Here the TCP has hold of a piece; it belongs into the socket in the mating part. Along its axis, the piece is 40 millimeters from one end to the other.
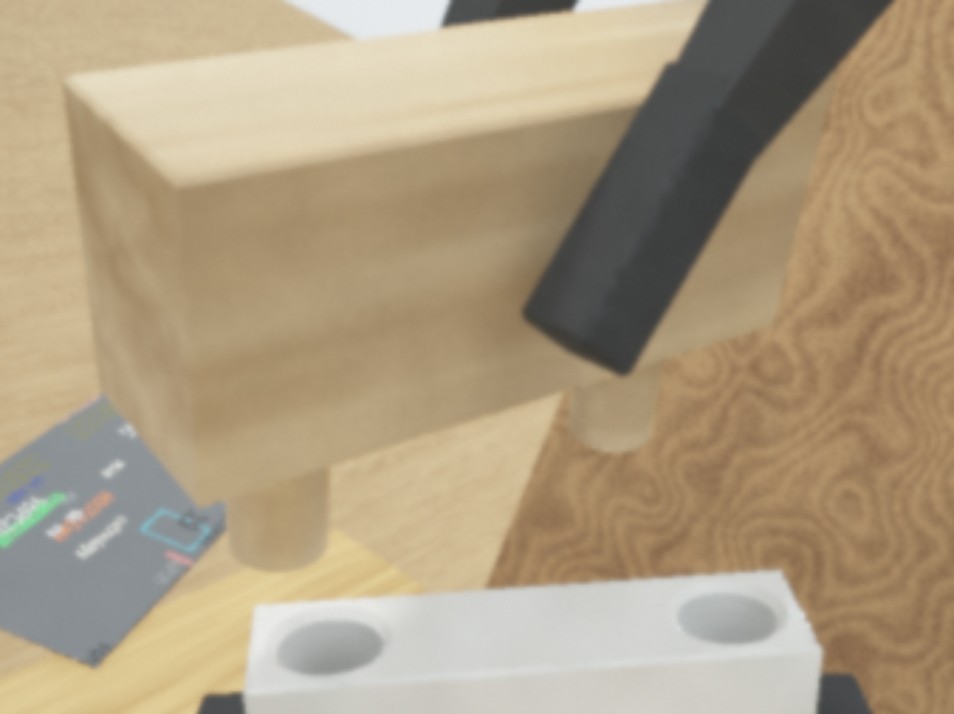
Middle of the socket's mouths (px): (532, 625)
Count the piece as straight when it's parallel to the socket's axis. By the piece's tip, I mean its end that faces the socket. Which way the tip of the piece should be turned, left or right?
It should be turned to the right.
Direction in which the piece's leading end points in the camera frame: [-0.13, 0.75, 0.64]
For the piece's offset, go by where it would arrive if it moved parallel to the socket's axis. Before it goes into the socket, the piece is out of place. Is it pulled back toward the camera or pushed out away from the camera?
Pushed out
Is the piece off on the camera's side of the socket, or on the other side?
the other side
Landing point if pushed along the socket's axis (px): (461, 578)
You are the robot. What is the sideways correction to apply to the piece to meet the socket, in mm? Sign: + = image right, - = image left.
+7 mm
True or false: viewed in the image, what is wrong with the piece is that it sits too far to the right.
False
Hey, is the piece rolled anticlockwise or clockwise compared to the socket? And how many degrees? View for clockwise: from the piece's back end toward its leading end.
Anticlockwise, 31°
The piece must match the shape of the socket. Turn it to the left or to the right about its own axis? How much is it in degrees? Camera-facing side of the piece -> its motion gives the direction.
Left, 31°
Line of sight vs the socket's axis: 57°
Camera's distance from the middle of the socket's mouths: 12.7 cm
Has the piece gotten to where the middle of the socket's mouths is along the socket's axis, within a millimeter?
No
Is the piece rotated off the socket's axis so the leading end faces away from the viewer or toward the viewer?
Away
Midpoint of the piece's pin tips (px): (456, 483)
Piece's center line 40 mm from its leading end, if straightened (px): (435, 40)
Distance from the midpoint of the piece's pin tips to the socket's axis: 11 mm
